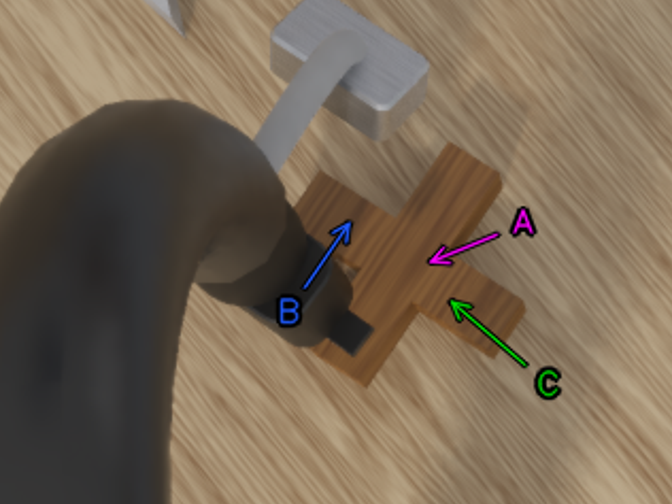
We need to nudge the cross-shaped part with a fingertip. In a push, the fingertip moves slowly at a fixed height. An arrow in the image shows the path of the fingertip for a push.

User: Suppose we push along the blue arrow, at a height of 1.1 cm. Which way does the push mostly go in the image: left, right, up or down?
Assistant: up

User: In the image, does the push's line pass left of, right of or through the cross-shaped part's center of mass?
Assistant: Left of it

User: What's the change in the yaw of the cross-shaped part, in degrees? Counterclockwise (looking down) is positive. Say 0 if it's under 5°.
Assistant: -20
